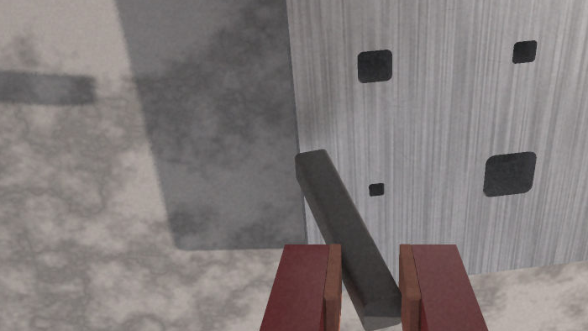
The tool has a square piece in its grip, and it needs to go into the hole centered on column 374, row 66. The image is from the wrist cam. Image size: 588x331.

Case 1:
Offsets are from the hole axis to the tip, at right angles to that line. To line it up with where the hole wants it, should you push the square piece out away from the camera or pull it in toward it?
Pull in
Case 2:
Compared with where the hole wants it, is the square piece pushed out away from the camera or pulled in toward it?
Pushed out
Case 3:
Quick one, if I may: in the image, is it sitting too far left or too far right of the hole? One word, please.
left
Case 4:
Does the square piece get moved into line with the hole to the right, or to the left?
right
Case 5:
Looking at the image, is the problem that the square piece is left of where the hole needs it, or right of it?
It's left of it.
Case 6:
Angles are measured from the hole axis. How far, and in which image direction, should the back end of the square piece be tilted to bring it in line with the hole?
9° to the left
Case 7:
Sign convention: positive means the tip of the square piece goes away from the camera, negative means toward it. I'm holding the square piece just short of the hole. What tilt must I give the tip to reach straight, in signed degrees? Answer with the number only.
2
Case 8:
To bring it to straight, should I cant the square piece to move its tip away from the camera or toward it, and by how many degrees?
Tip away from the camera, 2°
